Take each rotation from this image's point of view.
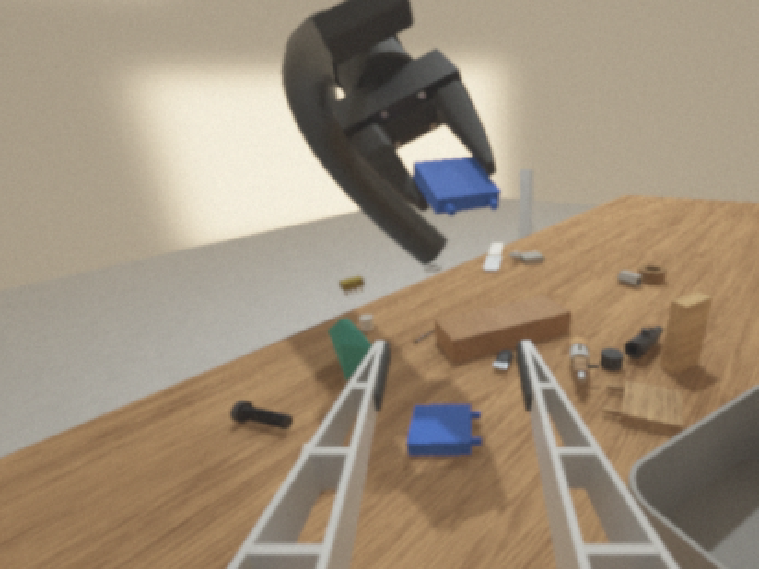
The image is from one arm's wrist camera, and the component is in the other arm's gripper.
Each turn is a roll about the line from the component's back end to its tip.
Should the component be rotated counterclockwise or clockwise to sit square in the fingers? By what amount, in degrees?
Counterclockwise, 24°

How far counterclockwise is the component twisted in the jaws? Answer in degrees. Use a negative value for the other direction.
-24
